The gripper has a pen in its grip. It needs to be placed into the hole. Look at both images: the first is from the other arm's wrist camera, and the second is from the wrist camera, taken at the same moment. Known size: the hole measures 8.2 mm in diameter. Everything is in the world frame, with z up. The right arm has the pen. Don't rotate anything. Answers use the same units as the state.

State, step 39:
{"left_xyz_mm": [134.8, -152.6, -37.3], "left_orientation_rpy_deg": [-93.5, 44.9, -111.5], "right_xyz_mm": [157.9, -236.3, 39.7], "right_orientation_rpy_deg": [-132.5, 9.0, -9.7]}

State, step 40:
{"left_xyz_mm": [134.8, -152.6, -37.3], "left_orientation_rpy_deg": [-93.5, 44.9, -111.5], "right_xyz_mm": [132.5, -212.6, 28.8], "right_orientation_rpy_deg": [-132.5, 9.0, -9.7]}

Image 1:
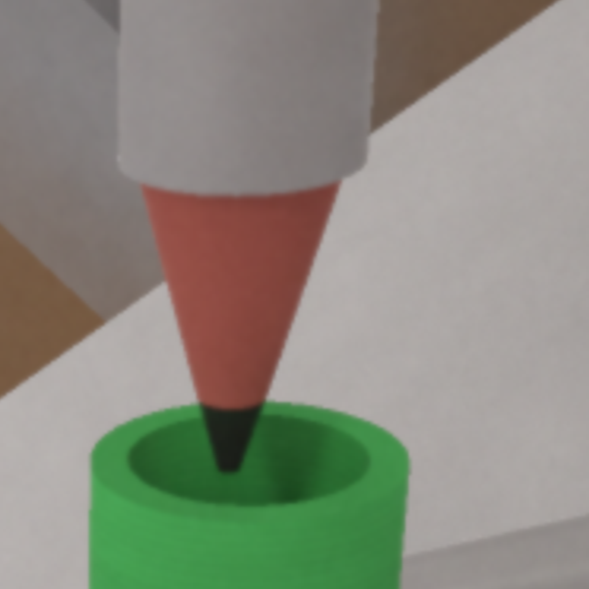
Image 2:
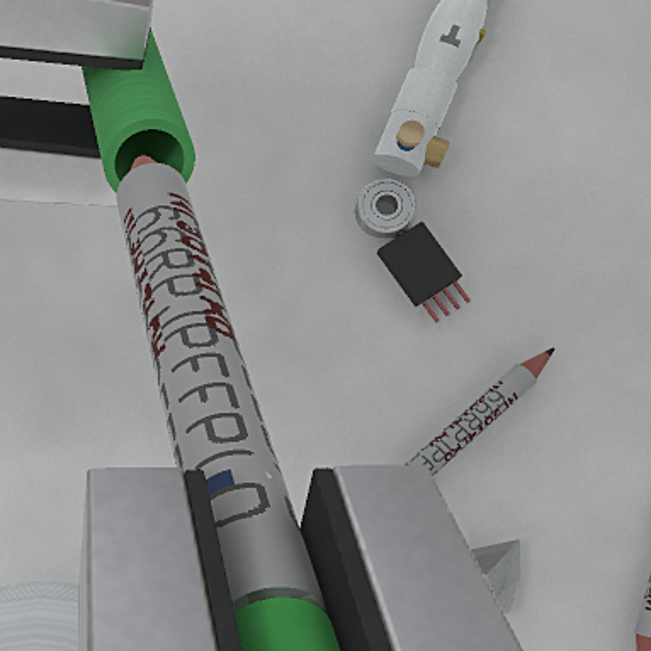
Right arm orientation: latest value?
[-132.5, 9.0, -9.7]

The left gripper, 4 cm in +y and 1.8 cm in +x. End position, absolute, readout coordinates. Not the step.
[152.8, -112.6, -37.3]
